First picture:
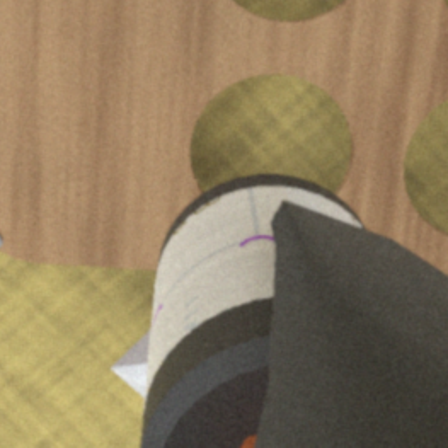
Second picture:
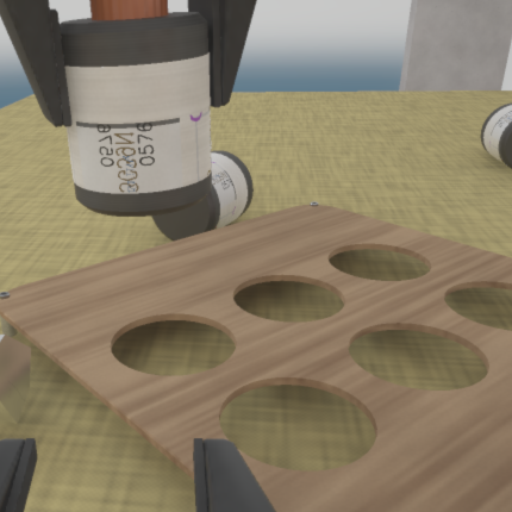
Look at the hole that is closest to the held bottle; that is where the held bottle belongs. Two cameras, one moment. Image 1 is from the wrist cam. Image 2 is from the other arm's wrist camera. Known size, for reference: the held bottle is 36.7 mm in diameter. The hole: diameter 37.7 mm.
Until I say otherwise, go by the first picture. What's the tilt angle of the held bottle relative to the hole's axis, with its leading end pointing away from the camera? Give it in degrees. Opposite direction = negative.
-2

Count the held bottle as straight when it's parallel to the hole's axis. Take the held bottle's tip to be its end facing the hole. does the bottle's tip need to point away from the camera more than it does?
yes

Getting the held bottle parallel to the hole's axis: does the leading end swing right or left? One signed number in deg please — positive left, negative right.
1

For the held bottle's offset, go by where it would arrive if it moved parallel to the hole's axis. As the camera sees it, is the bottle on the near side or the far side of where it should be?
the far side

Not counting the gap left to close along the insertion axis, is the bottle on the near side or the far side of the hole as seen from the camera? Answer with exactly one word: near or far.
far
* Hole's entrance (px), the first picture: [271, 152]
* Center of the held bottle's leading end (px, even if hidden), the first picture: [265, 268]
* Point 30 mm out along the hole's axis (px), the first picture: [290, 210]
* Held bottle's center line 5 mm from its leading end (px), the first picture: [268, 285]
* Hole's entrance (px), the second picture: [173, 342]
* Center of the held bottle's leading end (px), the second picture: [144, 197]
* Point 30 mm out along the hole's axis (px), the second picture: [170, 248]
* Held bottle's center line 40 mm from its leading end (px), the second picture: [131, 35]
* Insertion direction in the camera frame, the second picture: [0.03, 0.89, 0.46]
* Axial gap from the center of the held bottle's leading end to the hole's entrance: 44.1 mm
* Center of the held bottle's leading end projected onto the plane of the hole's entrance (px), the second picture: [150, 339]
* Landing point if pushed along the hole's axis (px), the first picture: [244, 168]
